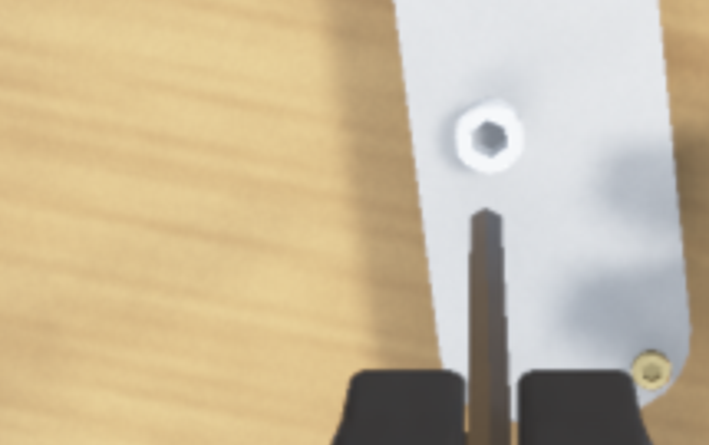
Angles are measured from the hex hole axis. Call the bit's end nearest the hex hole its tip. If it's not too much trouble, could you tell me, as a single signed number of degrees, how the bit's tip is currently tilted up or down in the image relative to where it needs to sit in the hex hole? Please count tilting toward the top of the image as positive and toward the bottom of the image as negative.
+2°
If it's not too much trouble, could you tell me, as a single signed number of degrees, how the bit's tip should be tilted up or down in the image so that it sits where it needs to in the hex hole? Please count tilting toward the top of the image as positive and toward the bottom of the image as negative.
-2°
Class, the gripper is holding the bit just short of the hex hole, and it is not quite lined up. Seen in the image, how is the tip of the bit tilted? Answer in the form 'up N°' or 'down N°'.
up 2°
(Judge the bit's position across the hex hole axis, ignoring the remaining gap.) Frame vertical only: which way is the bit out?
Toward the bottom
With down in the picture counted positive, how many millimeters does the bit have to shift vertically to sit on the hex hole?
-3.9 mm
